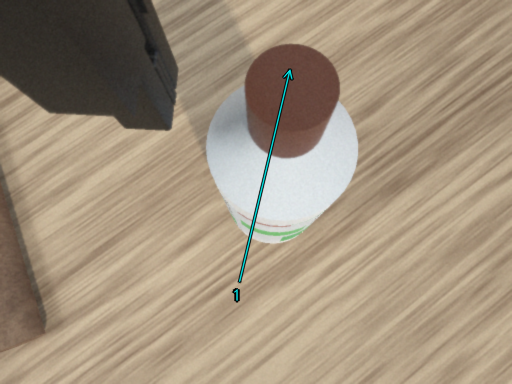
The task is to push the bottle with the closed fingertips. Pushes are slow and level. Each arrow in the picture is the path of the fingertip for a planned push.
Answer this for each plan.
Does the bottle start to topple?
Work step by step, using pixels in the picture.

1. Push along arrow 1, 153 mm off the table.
Center of mass: (276, 175)
Path: (239, 281) to (289, 70)
The push is 153 mm up, and the edge of the base is 32 mm past the center of mass.
Tipping takes table friction over about 0.2, and most tables have more.
Answer: Yes.
